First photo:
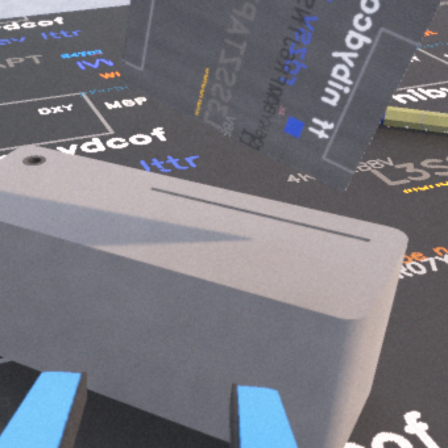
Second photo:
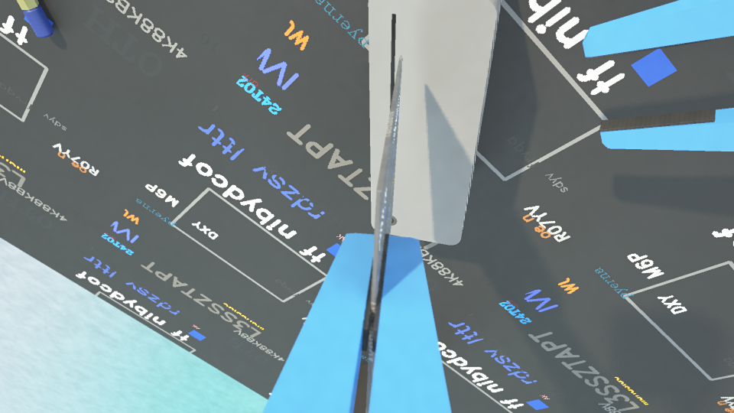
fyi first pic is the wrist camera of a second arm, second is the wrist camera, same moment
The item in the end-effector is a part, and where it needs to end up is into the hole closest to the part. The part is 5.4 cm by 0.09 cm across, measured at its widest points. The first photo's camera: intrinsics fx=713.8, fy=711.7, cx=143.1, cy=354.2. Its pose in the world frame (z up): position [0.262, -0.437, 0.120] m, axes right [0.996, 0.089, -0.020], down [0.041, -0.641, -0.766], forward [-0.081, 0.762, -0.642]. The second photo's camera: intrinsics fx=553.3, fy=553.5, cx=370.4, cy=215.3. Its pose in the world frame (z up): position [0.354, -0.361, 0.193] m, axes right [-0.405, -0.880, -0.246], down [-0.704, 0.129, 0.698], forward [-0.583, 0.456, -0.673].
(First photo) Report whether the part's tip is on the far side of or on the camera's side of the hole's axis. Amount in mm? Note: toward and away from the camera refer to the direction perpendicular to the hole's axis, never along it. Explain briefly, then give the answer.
The first photo: leading end at [228, 135], hole at [253, 212]
The second photo: leading end at [395, 141], hole at [392, 91]
Let g be the gap along the axis, d the offset away from the first photo's camera, and s the offset to the right in the first photo
s ≈ -6.6 mm
In the first photo it looks 15.7 mm out along the axis: 0.88 g + 0.48 d + 0.01 s = 15.7
In the second photo it looks 6.9 mm across the axis (right is positive): -0.78 d - 0.63 s = 6.9
Solving: g = 19.8 mm, d = -3.5 mm
Answer: Camera's side, 3.5 mm
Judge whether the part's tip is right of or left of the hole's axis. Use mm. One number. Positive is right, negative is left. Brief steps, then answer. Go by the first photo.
Leading end at [228, 135], hole at [253, 212]
Gap along the axis ≈ 19.9 mm
Pushed straight in, it lands at [223, 218]
Its miss has a component of 28.9 px left
Scale that way ≈ 4.37 px/mm
Offset = 28.9 / 4.37 = 6.6 mm
Answer: -6.6
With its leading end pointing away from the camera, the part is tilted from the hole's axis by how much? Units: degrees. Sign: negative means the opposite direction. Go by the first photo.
14
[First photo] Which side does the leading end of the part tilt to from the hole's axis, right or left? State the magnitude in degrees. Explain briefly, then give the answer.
Leading end at [228, 135]
20 mm back along its center line: [254, 49]
If it were straight, that would be at [234, 35]
The difference has a component of 21.2 px right
At about 5.28 px/mm, that's 21.2 / 5.28 = 4.0 mm
Its tail end leans asin(4.0 / 20) = 12° that way, so its leading end points left
Answer: Left, 12 degrees
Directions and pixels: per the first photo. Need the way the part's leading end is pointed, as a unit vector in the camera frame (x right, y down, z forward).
[-0.15, 0.56, 0.82]
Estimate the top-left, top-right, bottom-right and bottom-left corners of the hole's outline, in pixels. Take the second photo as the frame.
[391, 16], [396, 17], [392, 152], [389, 152]
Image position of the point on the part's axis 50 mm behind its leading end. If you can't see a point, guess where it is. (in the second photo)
[385, 222]
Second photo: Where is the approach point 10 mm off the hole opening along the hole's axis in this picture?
[385, 108]
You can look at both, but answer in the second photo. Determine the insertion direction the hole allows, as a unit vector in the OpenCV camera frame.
[0.25, -0.70, 0.67]
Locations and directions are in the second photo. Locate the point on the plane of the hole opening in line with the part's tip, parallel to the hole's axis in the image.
[408, 106]
